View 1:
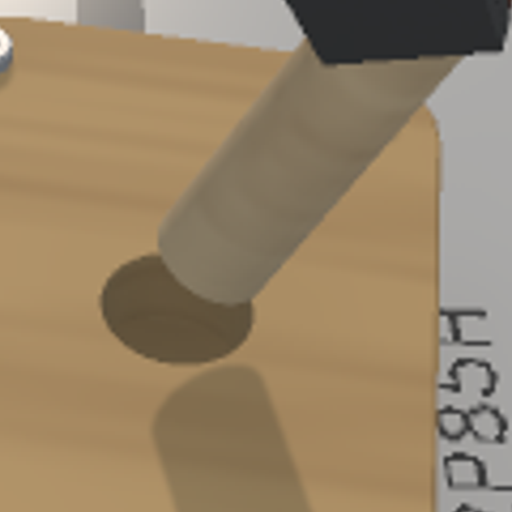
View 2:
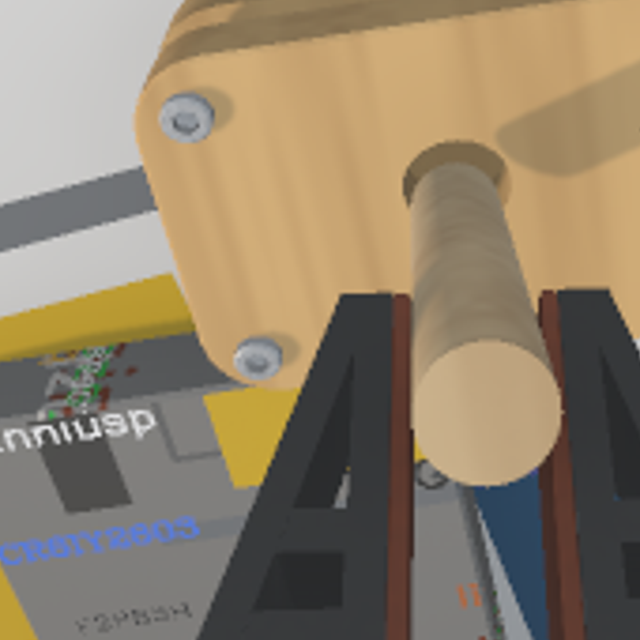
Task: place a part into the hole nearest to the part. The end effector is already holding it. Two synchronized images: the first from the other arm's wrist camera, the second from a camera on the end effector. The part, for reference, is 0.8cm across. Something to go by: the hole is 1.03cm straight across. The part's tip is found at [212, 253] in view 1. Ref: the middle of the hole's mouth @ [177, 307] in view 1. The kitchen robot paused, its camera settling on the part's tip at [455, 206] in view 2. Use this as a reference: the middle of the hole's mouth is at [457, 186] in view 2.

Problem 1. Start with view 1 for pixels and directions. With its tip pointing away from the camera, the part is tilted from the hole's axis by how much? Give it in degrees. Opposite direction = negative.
3
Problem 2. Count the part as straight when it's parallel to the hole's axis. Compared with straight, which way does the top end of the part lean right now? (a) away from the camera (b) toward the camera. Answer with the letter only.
b
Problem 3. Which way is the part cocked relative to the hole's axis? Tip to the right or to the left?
left
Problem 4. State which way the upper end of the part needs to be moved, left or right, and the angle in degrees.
Left, 21 degrees
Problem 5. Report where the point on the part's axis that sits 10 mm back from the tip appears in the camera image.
[284, 165]
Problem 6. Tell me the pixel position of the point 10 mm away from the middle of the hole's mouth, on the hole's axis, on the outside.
[194, 202]
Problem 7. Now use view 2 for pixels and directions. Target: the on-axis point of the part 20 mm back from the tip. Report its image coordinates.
[466, 277]
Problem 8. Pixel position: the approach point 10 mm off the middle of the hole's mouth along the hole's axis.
[460, 252]
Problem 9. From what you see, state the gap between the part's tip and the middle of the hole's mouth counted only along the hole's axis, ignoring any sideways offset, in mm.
5.5
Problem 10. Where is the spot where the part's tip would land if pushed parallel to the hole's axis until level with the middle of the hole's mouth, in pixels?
[453, 171]
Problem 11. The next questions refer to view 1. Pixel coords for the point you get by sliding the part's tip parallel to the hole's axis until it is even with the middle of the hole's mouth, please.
[202, 310]
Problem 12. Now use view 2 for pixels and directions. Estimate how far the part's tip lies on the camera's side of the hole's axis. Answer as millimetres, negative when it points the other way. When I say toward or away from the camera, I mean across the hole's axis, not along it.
1.7
